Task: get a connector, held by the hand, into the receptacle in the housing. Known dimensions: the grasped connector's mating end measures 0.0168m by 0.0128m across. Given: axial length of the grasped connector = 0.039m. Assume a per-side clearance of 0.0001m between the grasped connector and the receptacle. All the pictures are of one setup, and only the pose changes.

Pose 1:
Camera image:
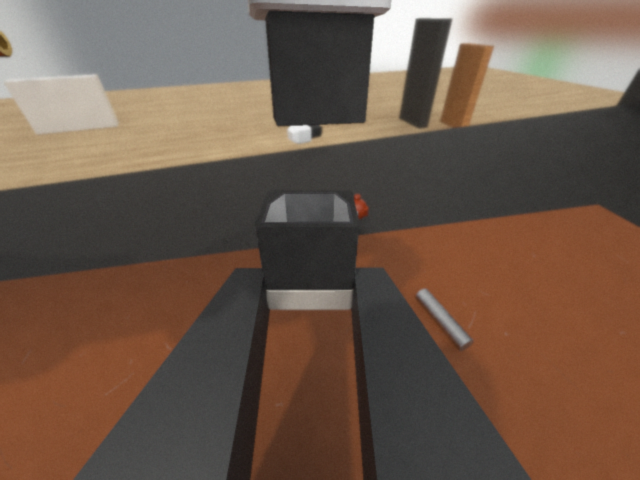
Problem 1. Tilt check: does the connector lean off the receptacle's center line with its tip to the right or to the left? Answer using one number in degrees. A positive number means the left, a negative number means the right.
+1
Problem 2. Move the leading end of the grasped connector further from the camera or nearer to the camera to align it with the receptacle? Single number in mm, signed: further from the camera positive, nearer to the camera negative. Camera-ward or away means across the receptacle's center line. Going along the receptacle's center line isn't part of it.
-5.8
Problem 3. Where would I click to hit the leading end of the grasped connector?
[315, 119]
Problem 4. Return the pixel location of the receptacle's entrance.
[308, 206]
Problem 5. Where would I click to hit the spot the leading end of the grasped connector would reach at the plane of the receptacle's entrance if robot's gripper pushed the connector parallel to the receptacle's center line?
[316, 194]

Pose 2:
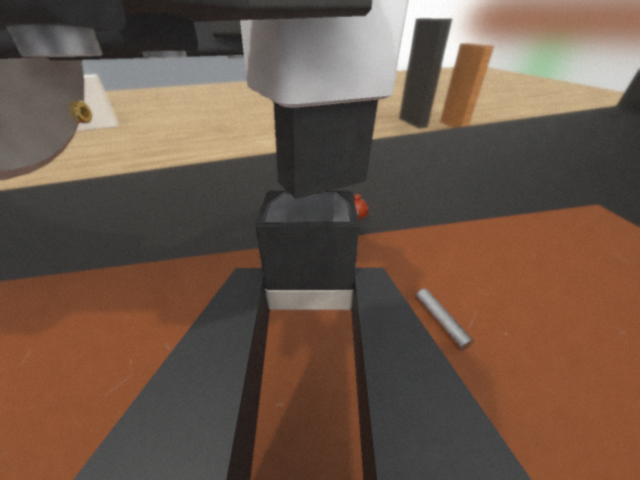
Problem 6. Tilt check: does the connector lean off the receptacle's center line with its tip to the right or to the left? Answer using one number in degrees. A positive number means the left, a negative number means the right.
+2
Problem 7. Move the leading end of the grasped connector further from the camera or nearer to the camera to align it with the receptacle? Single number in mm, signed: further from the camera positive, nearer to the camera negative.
-2.0
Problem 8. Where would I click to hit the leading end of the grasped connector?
[316, 177]
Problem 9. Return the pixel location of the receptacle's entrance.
[308, 206]
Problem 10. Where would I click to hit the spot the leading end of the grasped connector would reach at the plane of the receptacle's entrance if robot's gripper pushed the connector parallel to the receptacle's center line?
[316, 202]

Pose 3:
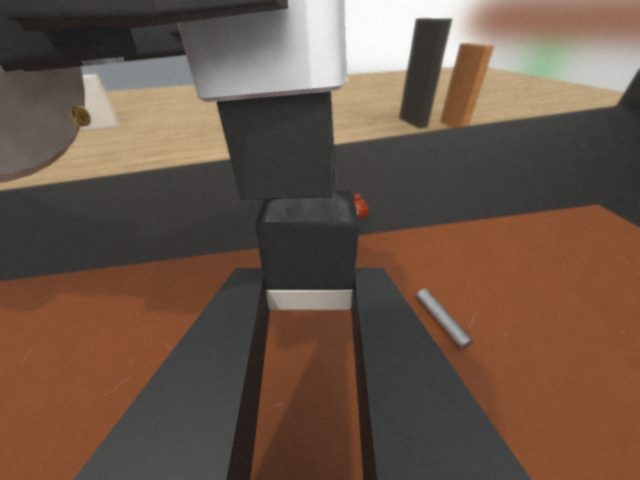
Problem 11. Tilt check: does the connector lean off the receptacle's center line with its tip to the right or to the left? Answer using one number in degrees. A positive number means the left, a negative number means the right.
-4
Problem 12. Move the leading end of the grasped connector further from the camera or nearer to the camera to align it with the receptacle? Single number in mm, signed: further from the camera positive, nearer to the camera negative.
+3.6
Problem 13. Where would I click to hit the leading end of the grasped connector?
[293, 186]
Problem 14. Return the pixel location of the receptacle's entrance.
[308, 206]
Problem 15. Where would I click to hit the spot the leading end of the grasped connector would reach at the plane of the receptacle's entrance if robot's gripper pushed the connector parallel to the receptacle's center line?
[294, 215]

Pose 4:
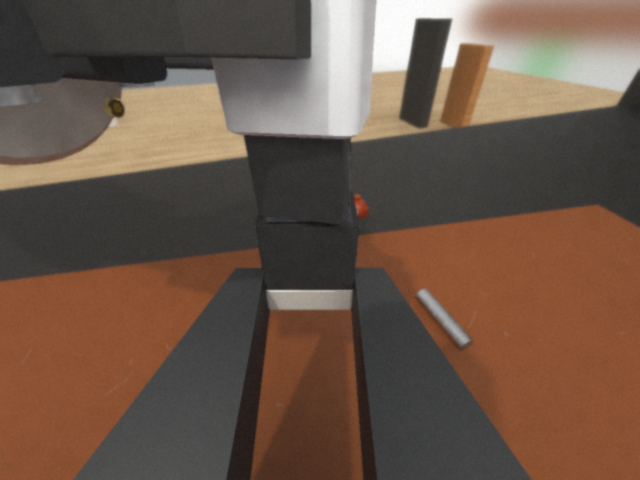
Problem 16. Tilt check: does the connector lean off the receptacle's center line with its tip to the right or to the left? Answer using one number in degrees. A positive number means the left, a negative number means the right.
-2
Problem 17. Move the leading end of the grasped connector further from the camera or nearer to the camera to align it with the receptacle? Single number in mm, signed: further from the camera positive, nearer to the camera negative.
+2.2
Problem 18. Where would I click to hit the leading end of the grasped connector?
[308, 204]
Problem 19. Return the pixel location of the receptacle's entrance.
[308, 206]
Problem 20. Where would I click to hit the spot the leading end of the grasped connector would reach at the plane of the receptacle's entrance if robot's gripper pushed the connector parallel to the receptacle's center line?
[308, 211]

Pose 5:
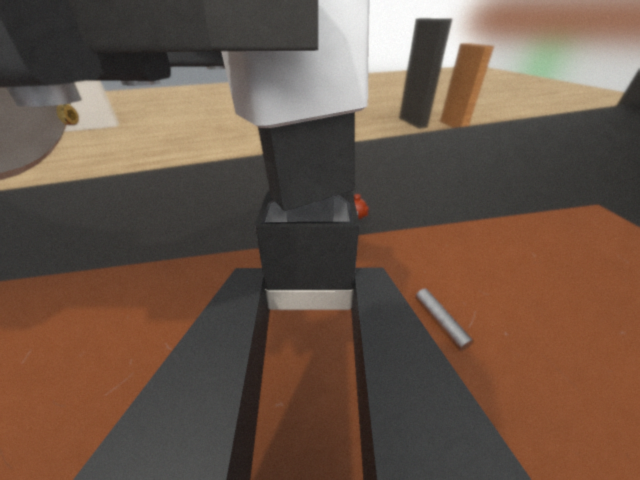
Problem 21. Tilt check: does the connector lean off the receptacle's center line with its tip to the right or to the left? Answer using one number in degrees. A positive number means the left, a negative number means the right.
-4
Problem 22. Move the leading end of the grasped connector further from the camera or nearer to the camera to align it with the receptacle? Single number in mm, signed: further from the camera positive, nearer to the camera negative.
-3.6
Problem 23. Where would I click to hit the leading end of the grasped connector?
[308, 190]
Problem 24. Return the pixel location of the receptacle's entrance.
[308, 206]
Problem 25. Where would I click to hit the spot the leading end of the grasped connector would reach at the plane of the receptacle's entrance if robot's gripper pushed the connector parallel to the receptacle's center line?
[308, 199]

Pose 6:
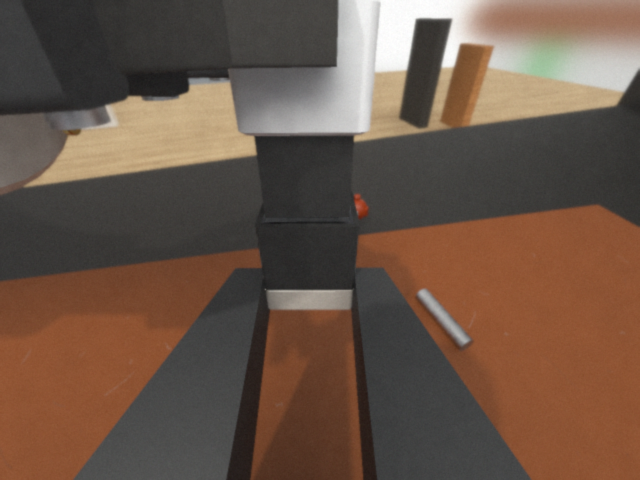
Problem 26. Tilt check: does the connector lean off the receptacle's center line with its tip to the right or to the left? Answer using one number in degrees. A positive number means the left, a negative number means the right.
0
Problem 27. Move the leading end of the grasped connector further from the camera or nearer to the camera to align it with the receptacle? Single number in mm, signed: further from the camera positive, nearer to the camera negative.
0.0
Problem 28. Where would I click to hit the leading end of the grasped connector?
[308, 203]
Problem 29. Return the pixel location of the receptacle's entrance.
[308, 206]
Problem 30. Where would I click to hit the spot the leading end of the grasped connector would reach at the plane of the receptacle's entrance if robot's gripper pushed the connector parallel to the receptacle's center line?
[308, 206]

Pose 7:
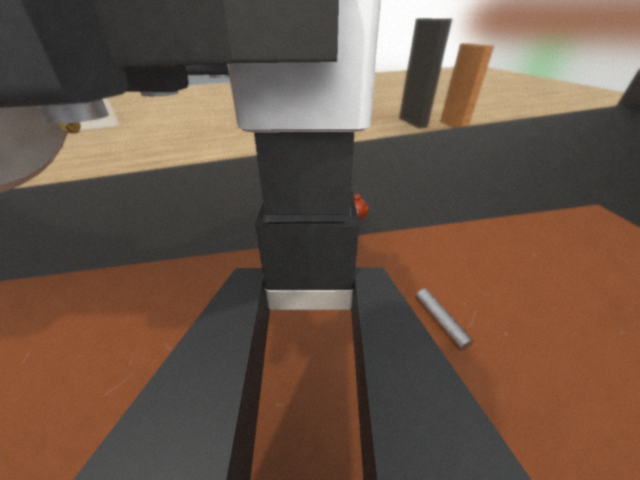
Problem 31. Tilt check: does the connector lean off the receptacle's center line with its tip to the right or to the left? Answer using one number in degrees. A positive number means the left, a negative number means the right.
0
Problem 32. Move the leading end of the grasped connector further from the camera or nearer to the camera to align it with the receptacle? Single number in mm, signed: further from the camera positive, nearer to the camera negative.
0.0
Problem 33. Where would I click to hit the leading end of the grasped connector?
[308, 201]
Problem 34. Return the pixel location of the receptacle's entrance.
[308, 206]
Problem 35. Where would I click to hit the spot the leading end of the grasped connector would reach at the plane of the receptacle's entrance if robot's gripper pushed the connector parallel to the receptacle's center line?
[308, 206]

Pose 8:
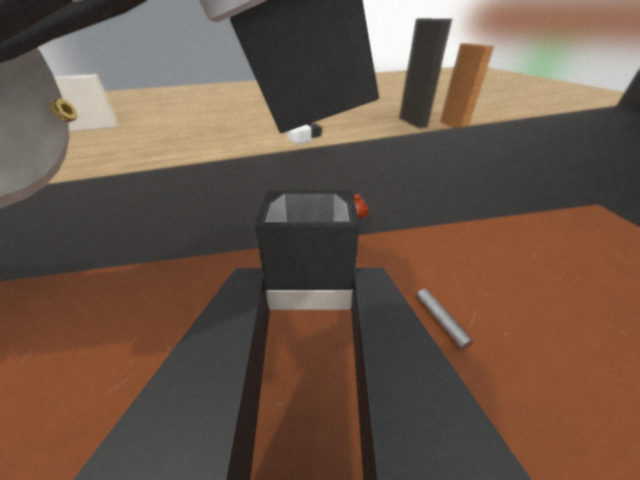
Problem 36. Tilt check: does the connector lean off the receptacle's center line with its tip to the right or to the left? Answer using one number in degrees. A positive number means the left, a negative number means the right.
-18
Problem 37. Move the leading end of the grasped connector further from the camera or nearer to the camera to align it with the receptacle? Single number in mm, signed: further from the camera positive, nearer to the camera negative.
+0.2
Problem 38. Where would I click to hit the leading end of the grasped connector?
[325, 104]
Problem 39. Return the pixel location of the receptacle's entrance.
[308, 206]
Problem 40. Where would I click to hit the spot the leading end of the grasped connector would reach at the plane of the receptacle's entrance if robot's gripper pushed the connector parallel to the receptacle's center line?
[325, 206]
